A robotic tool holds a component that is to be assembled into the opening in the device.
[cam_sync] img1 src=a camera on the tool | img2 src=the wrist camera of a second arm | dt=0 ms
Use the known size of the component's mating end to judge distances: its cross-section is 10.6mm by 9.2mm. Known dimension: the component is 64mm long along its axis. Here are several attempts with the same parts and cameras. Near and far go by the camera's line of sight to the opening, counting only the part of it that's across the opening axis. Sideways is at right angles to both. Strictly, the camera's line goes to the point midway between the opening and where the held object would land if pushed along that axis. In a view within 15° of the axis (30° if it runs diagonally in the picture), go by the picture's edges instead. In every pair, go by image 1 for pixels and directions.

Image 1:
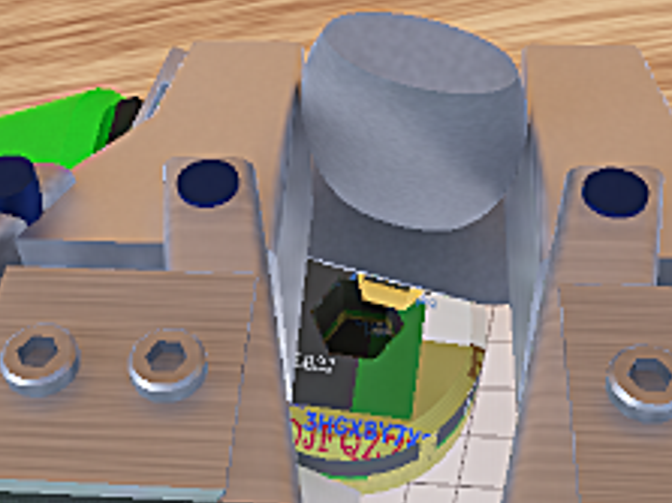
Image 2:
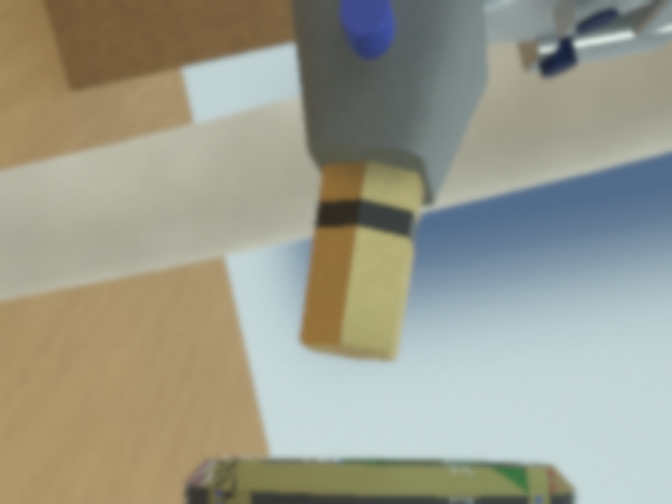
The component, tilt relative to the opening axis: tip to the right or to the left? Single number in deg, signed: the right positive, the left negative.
-1
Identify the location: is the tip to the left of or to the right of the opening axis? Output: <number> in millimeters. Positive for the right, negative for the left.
4.8
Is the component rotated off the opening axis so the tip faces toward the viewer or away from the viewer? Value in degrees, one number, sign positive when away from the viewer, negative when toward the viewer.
7
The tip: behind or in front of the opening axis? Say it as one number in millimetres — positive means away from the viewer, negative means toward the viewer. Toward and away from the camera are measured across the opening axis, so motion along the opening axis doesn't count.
2.3
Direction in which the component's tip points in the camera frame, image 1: [0.05, 0.30, 0.95]

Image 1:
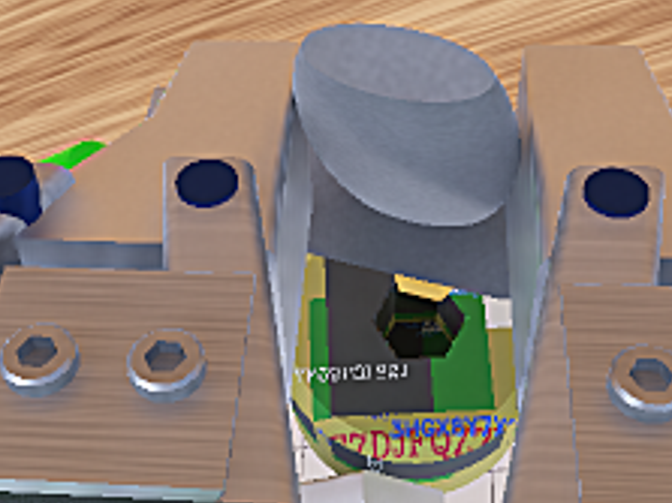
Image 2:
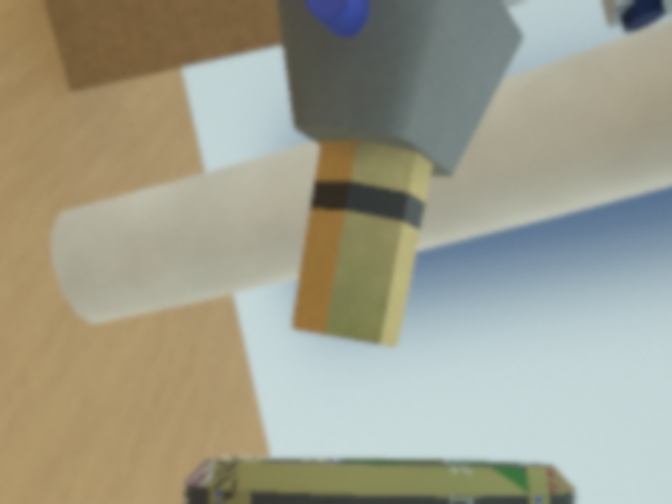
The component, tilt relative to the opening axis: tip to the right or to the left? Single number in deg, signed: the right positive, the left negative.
3
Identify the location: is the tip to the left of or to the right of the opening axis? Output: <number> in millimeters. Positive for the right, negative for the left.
0.7
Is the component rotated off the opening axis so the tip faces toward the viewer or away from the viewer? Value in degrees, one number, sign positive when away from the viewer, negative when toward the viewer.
9
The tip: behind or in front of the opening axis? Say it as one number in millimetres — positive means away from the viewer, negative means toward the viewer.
3.6
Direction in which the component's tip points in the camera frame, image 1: [0.14, 0.27, 0.95]

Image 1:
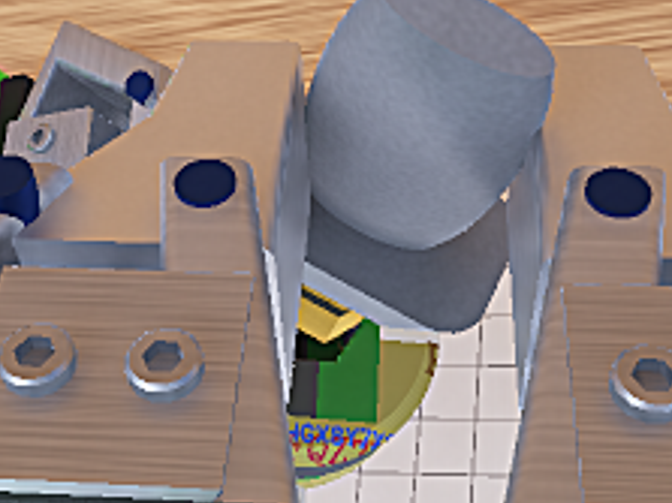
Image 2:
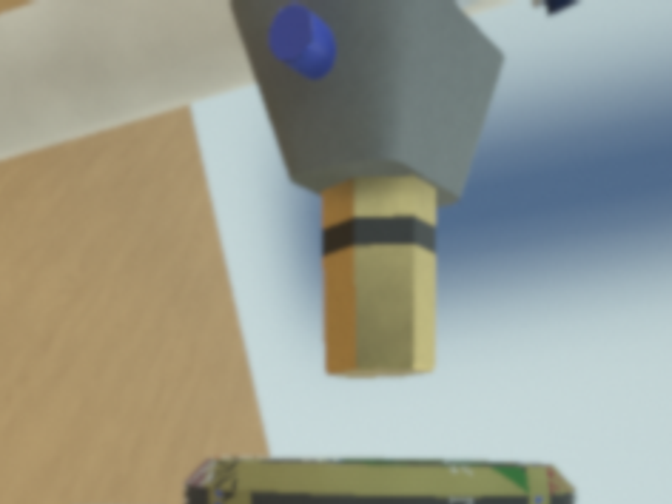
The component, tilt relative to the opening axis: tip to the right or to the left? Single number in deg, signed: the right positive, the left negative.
-1
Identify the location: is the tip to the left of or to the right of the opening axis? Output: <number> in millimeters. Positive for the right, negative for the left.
0.0
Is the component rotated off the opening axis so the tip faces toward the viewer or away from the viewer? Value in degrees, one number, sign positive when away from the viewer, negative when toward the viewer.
-3
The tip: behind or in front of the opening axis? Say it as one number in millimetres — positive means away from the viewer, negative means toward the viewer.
-0.1
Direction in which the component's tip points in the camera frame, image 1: [-0.15, 0.40, 0.91]

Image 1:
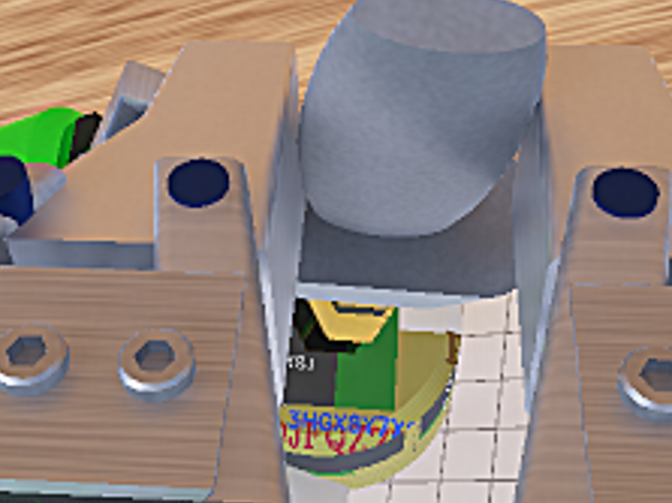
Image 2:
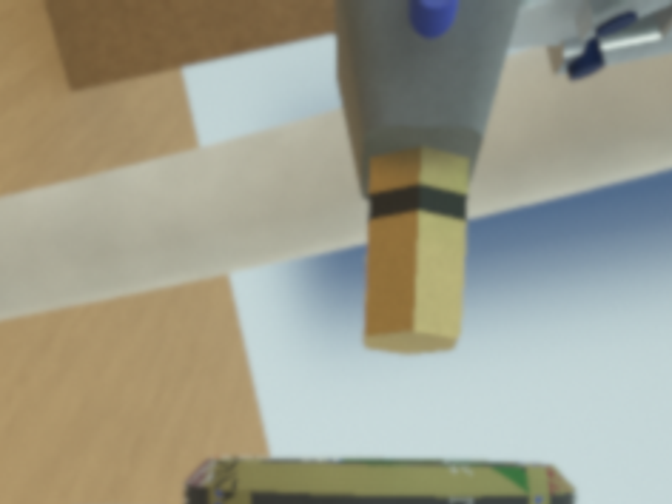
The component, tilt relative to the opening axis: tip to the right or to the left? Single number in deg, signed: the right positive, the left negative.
-8
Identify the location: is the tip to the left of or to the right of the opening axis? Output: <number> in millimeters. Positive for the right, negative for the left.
2.3
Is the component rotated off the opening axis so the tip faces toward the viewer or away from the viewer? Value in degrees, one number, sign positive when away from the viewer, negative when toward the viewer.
2
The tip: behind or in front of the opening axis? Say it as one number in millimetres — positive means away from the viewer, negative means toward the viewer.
-3.5
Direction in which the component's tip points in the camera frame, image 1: [-0.07, 0.41, 0.91]

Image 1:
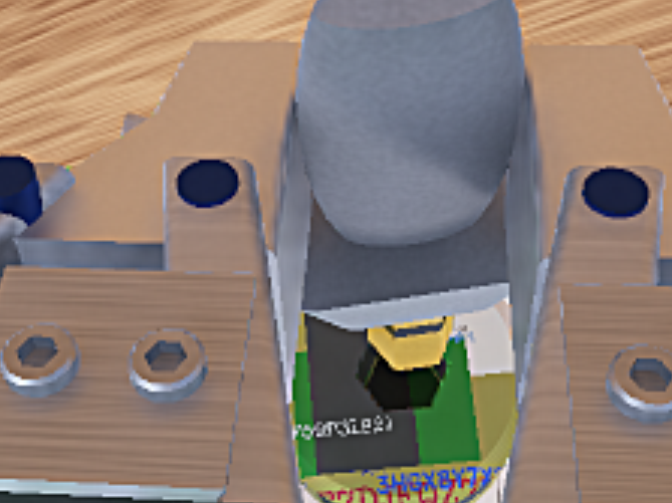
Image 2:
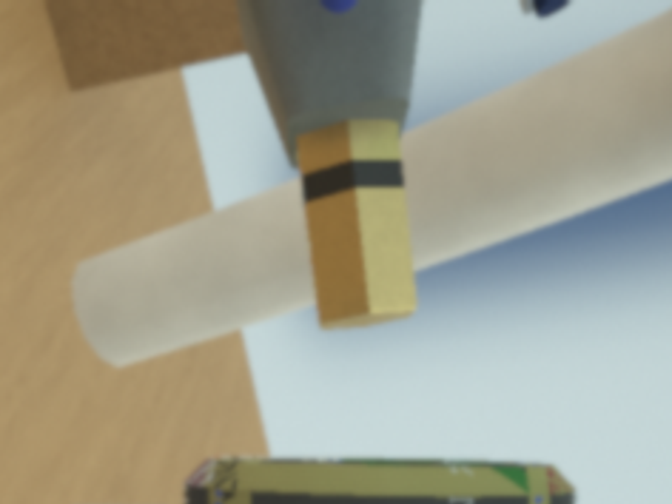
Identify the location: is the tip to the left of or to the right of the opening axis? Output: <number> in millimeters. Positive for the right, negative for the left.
1.2
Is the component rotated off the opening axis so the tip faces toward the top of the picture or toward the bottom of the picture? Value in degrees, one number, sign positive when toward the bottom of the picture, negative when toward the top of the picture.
9
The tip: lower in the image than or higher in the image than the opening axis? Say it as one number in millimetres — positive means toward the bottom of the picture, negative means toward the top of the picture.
-1.4
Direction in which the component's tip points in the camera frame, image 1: [0.08, 0.49, 0.87]
